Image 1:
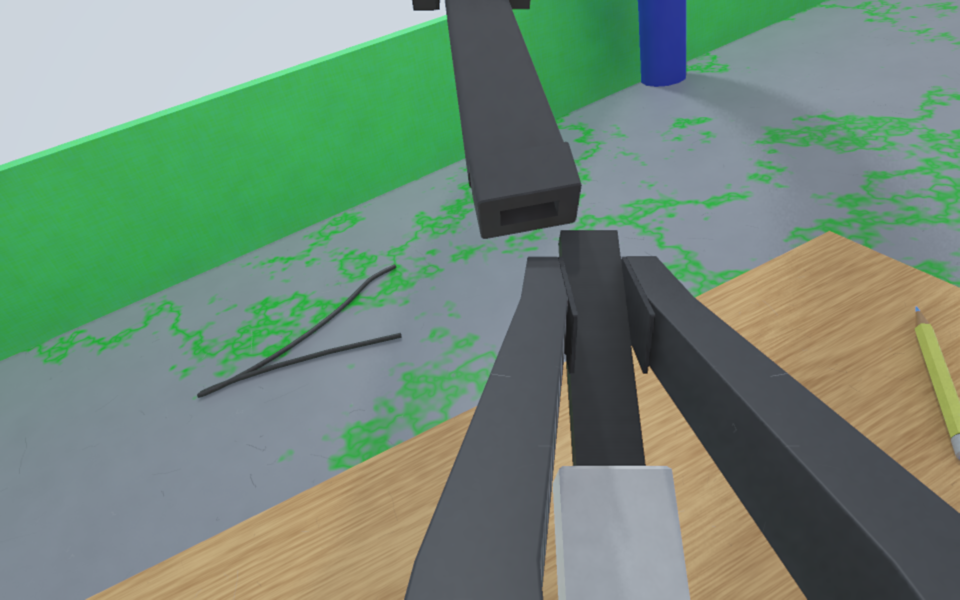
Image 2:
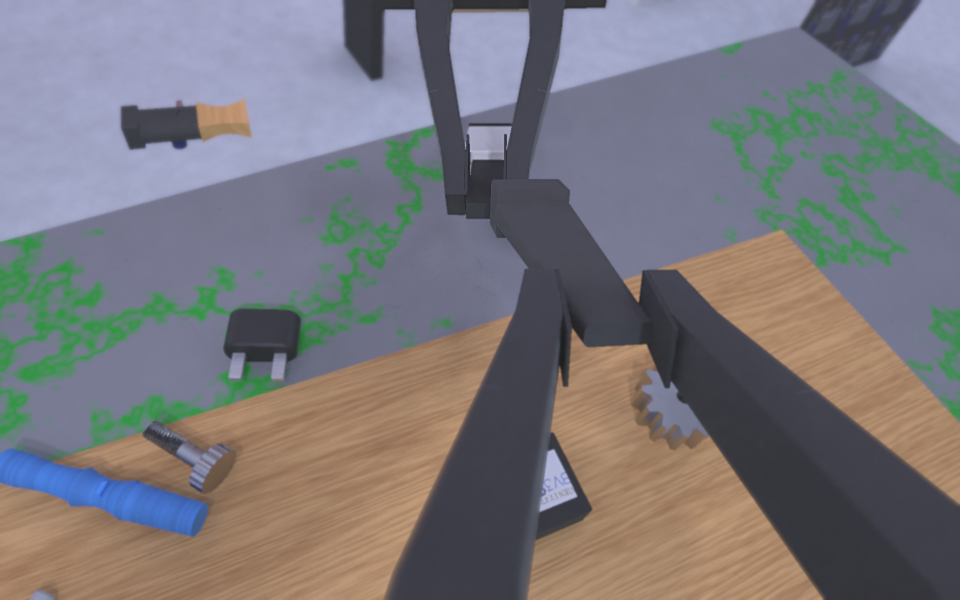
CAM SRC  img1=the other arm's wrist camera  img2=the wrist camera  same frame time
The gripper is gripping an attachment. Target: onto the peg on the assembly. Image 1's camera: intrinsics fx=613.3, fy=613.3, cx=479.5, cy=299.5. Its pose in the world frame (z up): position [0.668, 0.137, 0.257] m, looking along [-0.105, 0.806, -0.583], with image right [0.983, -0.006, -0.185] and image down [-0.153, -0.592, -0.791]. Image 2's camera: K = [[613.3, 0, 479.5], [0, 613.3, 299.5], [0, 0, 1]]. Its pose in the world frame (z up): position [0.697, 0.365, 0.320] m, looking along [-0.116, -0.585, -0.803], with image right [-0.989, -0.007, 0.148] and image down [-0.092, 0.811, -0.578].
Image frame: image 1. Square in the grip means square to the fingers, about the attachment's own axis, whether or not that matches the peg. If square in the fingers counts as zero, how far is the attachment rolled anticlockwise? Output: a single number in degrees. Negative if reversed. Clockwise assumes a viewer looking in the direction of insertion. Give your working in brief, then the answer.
Across its leading end, its midline runs from (479,222) to (579,204)
Square in the fingers, that would run from (479,221) to (579,205)
So it's rolled about 2° clockwise
=> -2
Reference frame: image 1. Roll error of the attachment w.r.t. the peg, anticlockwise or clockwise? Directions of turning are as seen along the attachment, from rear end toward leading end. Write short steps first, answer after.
Across its leading end, its midline runs from (479,222) to (579,204)
Matched to the peg, that would run from (479,221) to (579,205)
So it's rolled about 2° clockwise
=> Clockwise
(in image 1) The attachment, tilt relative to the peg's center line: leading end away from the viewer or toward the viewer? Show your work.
Leading end at (529,213)
50 mm back along its center line: (483,32)
If it were straight, that would be at (522,35)
The difference has a component of 11.0 px toward the viewer
At about 3.73 px/mm, that's 11.0 / 3.73 = 2.9 mm
Its rear end leans asin(2.9 / 50) = 3° that way, so its leading end points away from the viewer
=> Away
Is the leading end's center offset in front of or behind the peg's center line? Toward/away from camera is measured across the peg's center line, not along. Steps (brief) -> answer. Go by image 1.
Image 1: leading end at (529,213), peg at (587,236)
Image 2: leading end at (524,202), peg at (484,211)
Let g be the gap along the axis, d the offset away from image 1's camera, and s the offset to the right in image 1
s ≈ -10.7 mm
In image 1 it looks 5.6 mm out along the axis: 0.84 g - 0.55 d - 0.03 s = 5.6
In image 2 it looks -3.3 mm out along the axis: 0.35 g + 0.94 d - 0.05 s = -3.3
Solving: g = 2.9 mm, d = -5.2 mm
=> In front
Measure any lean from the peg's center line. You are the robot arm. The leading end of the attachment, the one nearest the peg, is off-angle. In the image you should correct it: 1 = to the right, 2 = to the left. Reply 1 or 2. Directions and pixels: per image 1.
2
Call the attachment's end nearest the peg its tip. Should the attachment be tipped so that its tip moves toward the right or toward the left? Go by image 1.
Its tip should move toward the left.
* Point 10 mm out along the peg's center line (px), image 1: (583,195)
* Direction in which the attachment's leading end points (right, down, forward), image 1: [0.18, 0.88, -0.43]
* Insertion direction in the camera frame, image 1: [-0.01, 0.88, -0.47]
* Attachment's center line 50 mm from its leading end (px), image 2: (575,273)
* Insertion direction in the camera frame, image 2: [0.03, -0.48, 0.88]
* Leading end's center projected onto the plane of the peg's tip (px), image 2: (524,198)
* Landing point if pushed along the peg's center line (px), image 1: (530,226)
